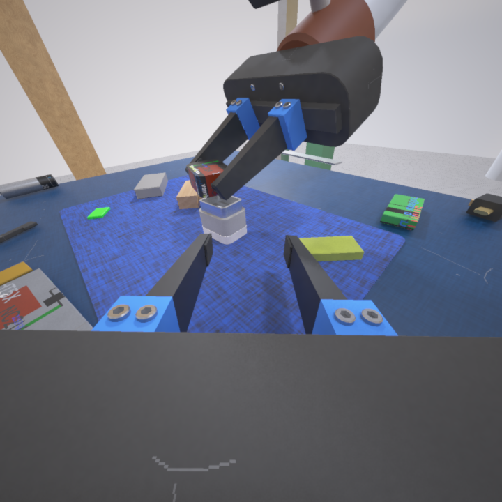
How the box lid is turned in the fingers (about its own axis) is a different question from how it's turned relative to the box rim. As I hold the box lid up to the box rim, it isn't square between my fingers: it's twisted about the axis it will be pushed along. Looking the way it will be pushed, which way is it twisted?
Clockwise

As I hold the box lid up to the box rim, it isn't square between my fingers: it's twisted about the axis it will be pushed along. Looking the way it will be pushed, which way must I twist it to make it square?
Counterclockwise

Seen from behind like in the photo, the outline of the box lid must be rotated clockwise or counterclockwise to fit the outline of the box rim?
counterclockwise

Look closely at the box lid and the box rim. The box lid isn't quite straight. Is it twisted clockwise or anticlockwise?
clockwise

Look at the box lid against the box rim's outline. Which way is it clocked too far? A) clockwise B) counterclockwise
A

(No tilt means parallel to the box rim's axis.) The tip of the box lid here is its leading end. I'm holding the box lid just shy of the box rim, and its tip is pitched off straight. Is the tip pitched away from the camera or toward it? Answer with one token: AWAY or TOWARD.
AWAY

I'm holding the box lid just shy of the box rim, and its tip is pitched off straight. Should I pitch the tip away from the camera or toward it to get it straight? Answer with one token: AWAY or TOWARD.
TOWARD

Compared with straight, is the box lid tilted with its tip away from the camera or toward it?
It's tilted with its tip away from the camera.

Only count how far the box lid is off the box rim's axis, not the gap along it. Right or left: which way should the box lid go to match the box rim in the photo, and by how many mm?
Right, 6 mm

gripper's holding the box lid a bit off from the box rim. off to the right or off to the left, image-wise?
to the left

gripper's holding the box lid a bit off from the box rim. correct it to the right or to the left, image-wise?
to the right
